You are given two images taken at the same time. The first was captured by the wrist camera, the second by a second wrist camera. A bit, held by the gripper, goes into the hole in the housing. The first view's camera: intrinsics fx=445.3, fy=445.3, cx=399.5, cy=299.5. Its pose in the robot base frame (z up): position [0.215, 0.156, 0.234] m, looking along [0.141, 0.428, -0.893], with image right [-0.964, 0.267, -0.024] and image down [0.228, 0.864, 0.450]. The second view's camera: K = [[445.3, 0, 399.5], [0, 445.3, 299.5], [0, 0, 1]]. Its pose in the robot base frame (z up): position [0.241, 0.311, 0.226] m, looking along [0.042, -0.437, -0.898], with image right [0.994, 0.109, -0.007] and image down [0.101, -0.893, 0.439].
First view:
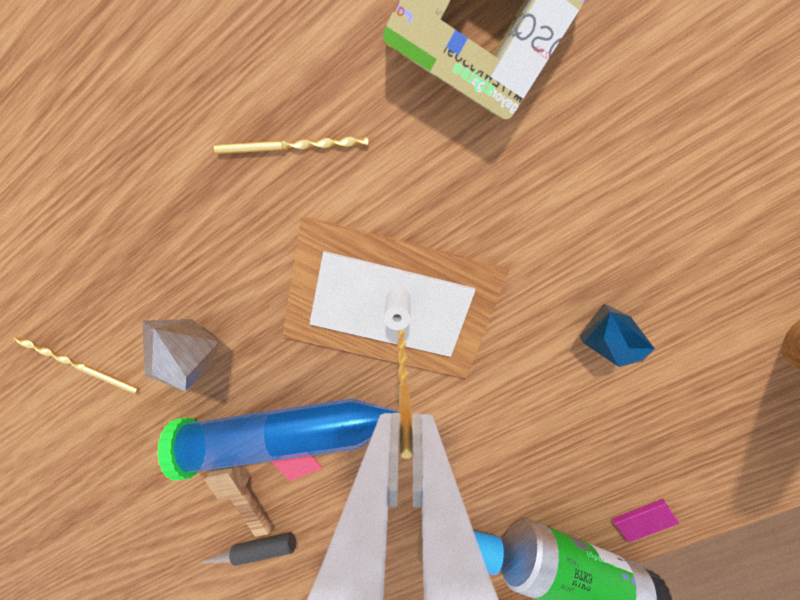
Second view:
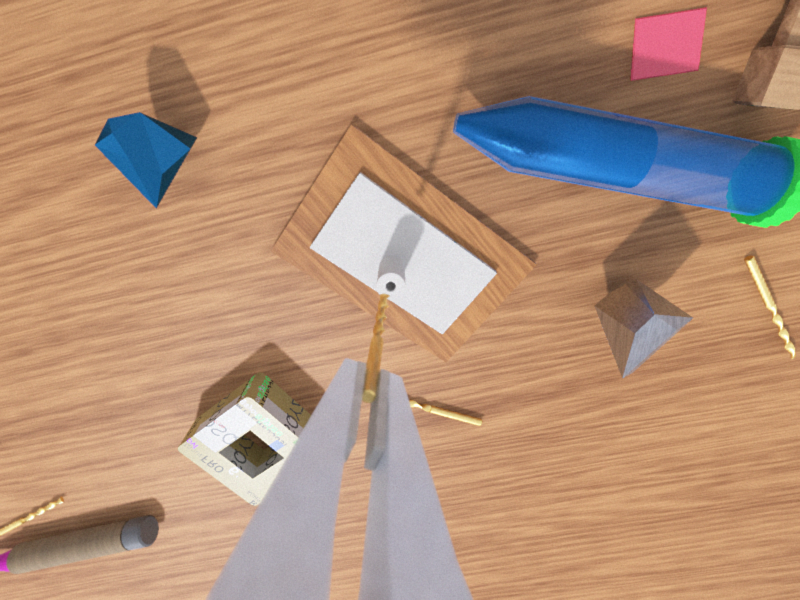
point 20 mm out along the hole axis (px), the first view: [395, 344]
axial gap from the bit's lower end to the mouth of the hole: 10 mm
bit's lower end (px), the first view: [401, 331]
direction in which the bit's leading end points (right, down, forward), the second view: [0.03, -0.39, 0.92]
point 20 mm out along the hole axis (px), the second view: [389, 310]
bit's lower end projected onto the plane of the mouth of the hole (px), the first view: [402, 319]
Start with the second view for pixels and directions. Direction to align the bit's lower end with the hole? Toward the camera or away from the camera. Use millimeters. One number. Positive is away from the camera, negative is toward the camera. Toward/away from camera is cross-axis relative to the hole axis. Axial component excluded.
1
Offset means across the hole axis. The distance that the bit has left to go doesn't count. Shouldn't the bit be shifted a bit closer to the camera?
No
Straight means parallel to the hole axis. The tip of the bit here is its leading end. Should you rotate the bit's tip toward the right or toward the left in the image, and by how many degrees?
Toward the left, 2°
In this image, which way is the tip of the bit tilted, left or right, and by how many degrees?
Right, 2 degrees
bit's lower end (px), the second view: [384, 295]
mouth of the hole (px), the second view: [390, 286]
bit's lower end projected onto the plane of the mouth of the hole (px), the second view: [385, 284]
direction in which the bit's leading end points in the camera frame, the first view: [-0.02, -0.49, 0.87]
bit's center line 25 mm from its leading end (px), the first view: [403, 371]
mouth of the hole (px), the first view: [397, 318]
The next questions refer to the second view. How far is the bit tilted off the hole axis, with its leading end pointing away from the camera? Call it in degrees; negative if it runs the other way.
3
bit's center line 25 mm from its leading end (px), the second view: [379, 326]
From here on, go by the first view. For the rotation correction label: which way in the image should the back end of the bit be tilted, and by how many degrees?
Left, 3°
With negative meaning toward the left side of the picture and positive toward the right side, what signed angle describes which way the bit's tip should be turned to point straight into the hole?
+3°
